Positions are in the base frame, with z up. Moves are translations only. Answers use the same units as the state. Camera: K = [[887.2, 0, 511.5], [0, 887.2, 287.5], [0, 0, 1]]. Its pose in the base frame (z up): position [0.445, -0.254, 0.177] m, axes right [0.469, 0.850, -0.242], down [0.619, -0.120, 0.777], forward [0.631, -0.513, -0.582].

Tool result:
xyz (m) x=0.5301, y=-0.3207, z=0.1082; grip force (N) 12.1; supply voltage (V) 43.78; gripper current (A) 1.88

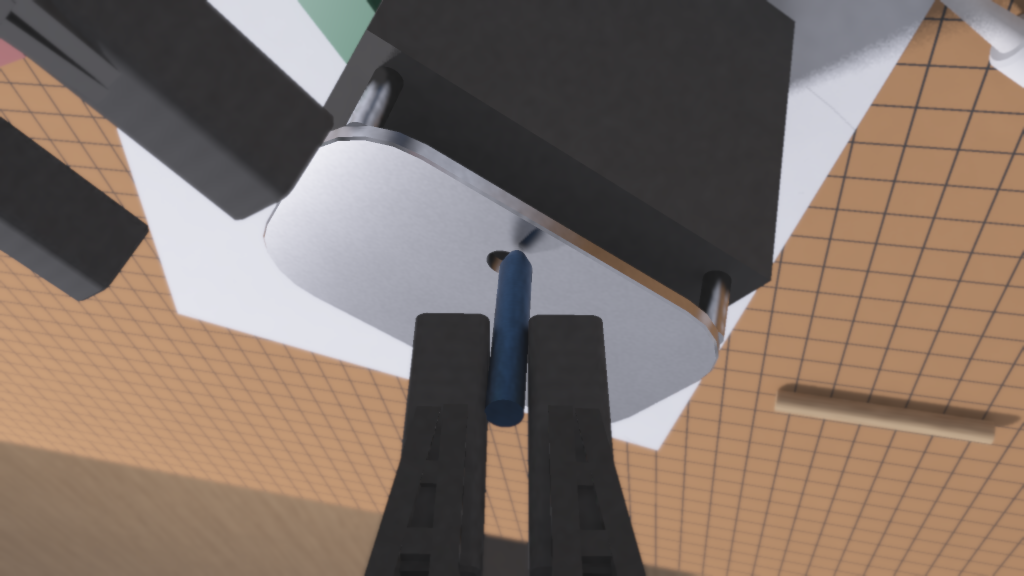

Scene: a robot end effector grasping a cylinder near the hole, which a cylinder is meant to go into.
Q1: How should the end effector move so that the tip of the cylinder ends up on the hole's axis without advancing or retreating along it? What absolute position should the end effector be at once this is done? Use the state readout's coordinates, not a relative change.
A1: x=0.5323, y=-0.3244, z=0.1082
